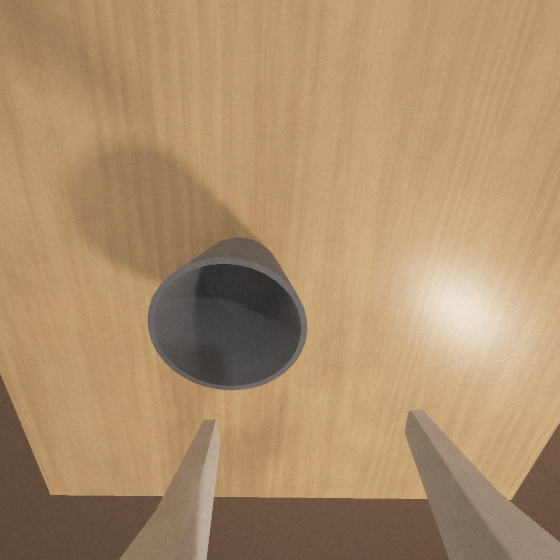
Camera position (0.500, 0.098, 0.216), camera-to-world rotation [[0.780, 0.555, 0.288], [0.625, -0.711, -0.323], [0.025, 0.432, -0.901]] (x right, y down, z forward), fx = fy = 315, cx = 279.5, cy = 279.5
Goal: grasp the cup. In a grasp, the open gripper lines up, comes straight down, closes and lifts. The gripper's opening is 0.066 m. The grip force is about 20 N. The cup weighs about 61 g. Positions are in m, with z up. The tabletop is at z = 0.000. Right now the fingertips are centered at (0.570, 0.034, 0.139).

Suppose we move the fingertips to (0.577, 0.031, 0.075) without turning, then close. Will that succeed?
No

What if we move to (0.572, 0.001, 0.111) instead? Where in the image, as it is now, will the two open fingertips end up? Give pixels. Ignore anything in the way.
(193, 419) and (335, 413)

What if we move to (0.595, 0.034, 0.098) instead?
(273, 380) and (408, 373)

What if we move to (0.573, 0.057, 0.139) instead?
(266, 395) and (466, 386)

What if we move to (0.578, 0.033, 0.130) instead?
(239, 420) and (410, 412)
